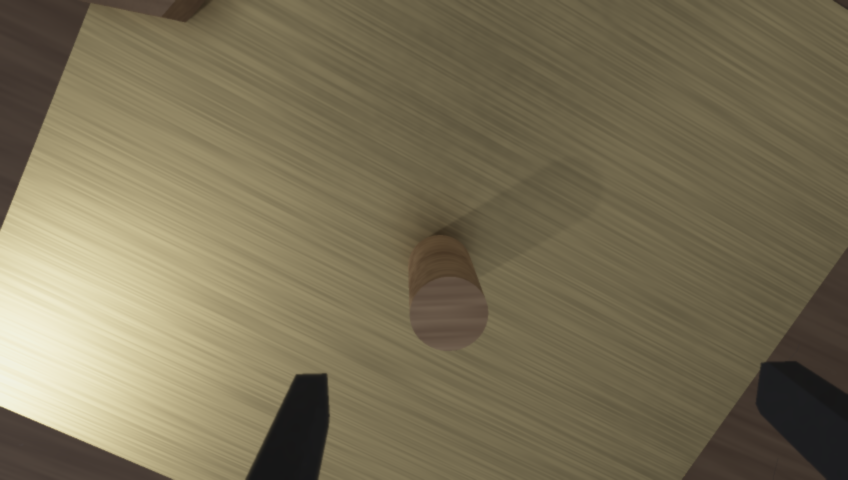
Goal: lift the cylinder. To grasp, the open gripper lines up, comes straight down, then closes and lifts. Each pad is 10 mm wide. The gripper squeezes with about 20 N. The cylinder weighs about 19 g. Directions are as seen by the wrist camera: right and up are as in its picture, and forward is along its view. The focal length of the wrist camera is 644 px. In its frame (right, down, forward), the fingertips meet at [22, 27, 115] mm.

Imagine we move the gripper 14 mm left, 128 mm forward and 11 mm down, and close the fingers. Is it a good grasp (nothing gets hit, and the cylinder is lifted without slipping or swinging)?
No
